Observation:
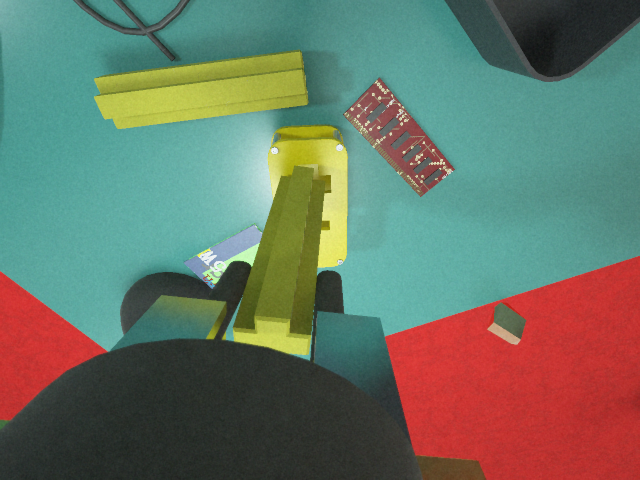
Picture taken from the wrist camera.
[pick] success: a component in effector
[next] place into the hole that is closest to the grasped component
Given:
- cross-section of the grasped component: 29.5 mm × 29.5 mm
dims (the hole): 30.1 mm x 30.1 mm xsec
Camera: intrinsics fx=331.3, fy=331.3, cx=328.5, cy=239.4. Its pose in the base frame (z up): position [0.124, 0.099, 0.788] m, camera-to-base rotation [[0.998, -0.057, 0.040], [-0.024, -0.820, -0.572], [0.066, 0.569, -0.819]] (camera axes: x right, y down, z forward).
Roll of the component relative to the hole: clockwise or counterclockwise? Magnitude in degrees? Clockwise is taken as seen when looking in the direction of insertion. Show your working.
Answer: Across its tip, its midline runs from (282, 183) to (323, 188)
Matched to the hole, that would run from (282, 186) to (323, 185)
So it's rolled about 8° clockwise
Final answer: Clockwise, 8°

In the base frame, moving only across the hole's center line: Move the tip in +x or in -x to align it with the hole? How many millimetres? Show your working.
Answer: Move right ≈ 4.3 mm, along [1.00, -0.04, 0.00]
Move away from the camera ≈ 1.2 mm, along [-0.04, -1.00, 0.00]
x: 4.3 × 1.0 + 1.2 × -0.04 = 4.3 mm
Final answer: +x, 4.3 mm

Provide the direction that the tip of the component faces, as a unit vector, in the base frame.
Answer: [0.10, 0.06, -0.99]

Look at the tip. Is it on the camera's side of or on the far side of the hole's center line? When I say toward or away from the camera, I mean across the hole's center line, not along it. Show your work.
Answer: Tip at (302, 185), hole at (309, 185)
Gap along the axis ≈ 3.4 mm
Pushed straight in, it lands at (302, 183)
Its miss has a component of 1.6 px towards the camera
Scale that way ≈ 1.34 px/mm
Offset = 1.6 / 1.34 = 1.2 mm
Final answer: Camera's side

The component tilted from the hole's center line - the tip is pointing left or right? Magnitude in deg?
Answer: Right, 6°

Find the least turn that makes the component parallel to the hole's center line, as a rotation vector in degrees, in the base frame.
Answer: [-4, 6, 0]

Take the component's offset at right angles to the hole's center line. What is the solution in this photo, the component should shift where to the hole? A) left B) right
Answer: B

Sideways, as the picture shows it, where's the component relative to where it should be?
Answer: Too far left

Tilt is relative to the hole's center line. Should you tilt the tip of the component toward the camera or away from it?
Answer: away

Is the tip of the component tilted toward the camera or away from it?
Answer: toward

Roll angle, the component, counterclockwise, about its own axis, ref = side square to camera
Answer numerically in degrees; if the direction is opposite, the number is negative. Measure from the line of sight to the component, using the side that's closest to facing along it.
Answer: +6
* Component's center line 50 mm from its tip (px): (294, 230)
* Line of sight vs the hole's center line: 25°
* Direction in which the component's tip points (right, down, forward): [0.04, -0.62, 0.78]
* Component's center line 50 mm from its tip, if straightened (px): (303, 225)
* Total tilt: 7°
